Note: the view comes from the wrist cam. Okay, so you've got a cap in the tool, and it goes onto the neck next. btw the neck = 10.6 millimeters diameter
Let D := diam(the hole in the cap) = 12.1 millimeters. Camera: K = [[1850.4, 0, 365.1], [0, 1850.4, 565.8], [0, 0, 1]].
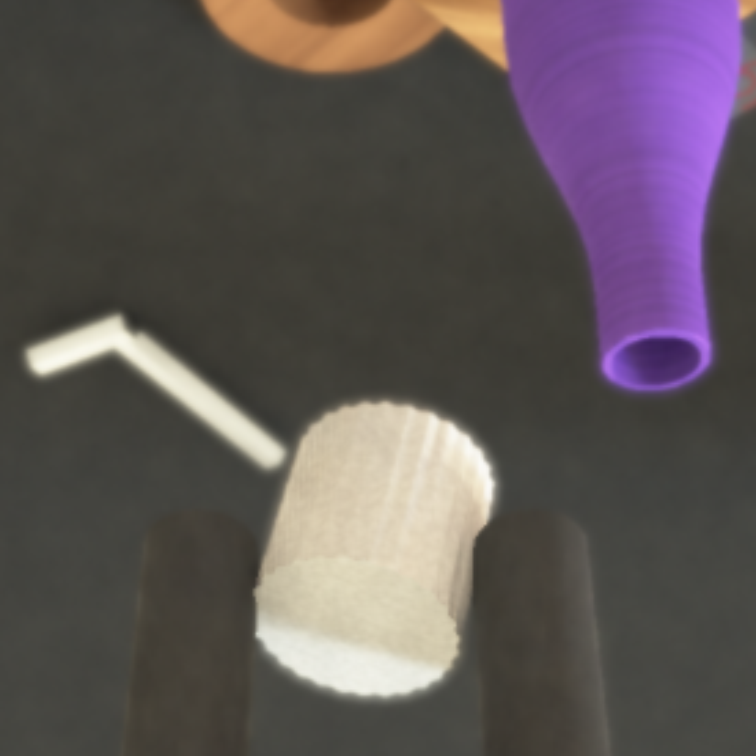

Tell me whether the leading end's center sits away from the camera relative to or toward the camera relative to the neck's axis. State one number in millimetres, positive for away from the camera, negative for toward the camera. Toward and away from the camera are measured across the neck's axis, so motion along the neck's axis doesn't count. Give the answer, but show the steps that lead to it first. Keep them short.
Leading end at [394, 475], neck at [656, 361]
Gap along the axis ≈ 15.7 mm
Pushed straight on, it lands at [390, 330]
Its miss has a component of 52.0 px toward the camera
Scale that way ≈ 5.97 px/mm
Offset = 52.0 / 5.97 = 8.7 mm
Answer: -8.7
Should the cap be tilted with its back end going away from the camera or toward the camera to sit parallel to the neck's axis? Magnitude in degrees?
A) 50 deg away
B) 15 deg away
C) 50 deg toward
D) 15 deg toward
B
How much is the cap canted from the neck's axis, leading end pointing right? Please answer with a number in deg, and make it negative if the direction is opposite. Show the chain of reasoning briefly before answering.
Leading end at [394, 475]
10 mm back along its center line: [372, 557]
If it were straight, that would be at [396, 574]
The difference has a component of 21.1 px left
At about 11.52 px/mm, that's 21.1 / 11.52 = 1.8 mm
Its back end leans asin(1.8 / 10) = 10° that way, so its leading end points right
Answer: 10
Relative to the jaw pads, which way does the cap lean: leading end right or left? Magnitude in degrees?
Right, 11 deg
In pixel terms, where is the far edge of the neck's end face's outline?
[654, 391]
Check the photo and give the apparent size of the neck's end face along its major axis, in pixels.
111 px
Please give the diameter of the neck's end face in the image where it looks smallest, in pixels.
60 px
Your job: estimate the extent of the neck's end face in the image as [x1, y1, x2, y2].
[601, 330, 711, 391]
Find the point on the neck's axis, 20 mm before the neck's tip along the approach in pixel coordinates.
[675, 544]
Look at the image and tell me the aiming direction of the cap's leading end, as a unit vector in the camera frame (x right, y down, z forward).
[0.20, -0.74, 0.65]
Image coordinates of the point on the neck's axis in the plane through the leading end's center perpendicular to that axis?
[671, 503]
